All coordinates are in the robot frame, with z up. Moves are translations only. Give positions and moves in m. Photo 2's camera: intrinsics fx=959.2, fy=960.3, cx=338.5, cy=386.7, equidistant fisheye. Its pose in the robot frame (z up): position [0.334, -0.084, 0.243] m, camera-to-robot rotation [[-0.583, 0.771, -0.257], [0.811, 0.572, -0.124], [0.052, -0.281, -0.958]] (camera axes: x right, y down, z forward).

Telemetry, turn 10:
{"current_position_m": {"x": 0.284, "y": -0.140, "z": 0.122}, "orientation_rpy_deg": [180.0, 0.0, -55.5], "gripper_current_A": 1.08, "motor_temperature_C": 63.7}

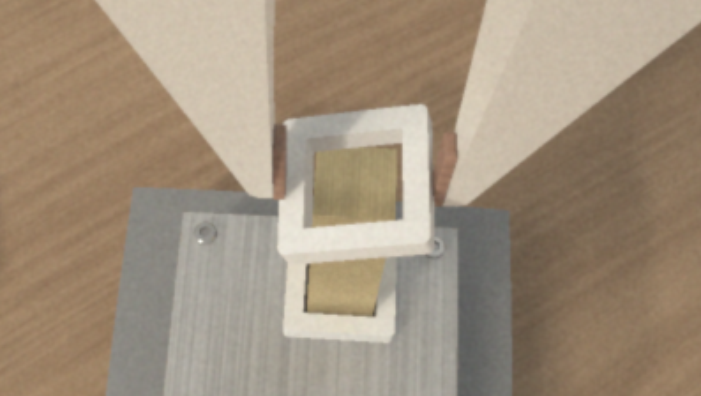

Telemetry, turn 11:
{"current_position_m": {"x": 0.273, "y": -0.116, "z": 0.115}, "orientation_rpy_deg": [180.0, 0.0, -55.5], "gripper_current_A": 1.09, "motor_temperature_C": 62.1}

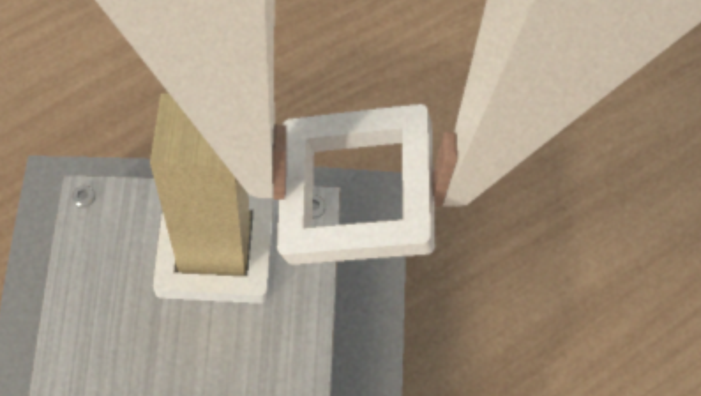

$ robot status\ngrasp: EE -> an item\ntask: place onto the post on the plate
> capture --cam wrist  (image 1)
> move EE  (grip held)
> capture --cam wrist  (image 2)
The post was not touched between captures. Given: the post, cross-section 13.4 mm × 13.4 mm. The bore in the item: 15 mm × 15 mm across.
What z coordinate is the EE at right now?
0.115
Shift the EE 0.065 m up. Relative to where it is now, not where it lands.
{"x": 0.000, "y": 0.000, "z": 0.065}
